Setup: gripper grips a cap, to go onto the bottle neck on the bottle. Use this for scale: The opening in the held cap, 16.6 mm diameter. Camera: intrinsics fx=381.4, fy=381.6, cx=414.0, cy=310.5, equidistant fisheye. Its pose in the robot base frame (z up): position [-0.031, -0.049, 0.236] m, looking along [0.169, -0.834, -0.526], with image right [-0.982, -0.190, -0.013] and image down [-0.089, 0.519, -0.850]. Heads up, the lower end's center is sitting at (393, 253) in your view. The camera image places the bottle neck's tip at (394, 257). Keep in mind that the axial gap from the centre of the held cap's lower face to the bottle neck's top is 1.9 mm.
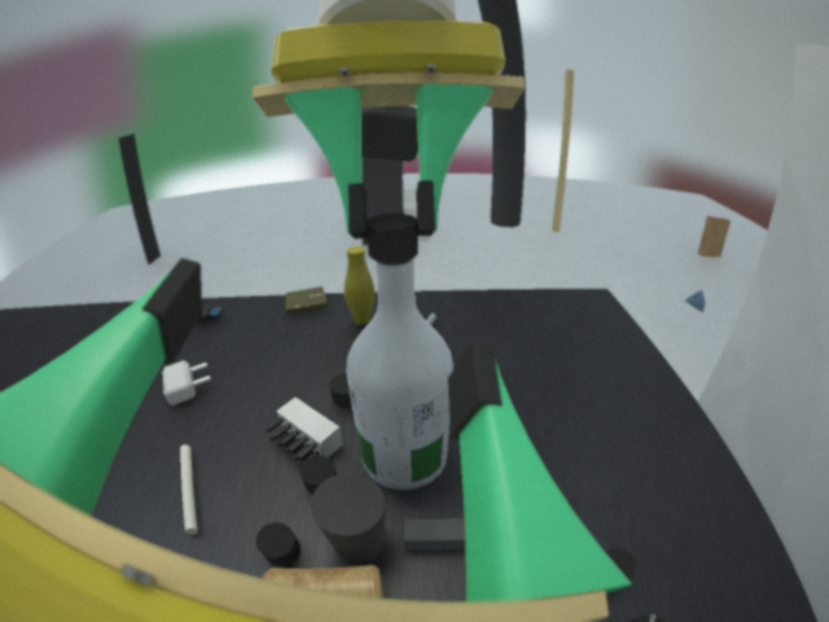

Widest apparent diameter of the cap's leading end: 50 px
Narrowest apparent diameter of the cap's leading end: 19 px
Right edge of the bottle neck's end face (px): (414, 257)
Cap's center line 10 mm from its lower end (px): (392, 229)
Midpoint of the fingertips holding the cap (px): (392, 234)
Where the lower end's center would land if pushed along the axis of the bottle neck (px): (393, 257)
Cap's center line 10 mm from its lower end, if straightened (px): (392, 229)
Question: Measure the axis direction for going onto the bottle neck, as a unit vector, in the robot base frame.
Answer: [0.00, 0.00, -1.00]
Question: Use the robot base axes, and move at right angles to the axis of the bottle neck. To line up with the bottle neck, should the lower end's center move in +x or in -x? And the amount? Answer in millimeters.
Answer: -x, 1 mm
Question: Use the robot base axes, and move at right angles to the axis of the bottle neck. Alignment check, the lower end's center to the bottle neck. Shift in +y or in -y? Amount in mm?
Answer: 0 mm
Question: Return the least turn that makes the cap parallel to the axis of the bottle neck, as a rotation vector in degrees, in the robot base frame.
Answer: [0, 0, 0]
